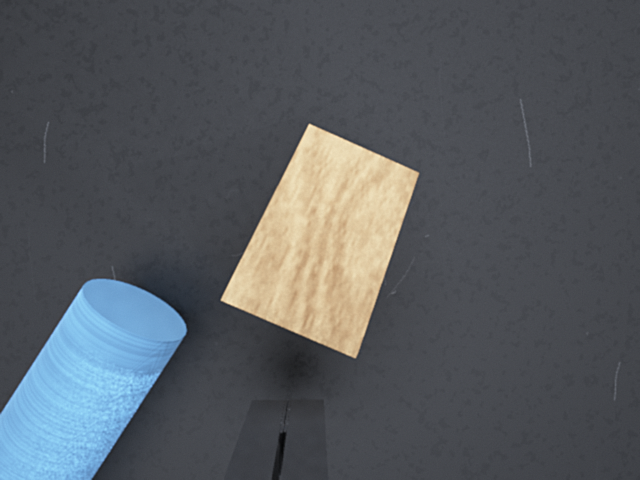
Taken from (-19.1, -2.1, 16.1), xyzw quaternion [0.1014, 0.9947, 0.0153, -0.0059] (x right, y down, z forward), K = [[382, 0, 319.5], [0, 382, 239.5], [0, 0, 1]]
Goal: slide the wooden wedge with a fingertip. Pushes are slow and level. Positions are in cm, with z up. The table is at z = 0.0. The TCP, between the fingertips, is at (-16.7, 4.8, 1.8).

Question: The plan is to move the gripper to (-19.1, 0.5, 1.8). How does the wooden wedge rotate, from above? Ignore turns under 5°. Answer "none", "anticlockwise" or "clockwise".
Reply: anticlockwise

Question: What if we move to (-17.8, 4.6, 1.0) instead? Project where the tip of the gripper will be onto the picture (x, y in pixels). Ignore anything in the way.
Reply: (316, 397)

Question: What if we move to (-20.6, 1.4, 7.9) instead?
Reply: (414, 371)

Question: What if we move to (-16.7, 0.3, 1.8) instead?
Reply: (264, 304)

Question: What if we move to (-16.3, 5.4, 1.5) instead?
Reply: (282, 430)

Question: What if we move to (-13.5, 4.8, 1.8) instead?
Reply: (205, 435)

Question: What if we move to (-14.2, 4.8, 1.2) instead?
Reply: (227, 423)
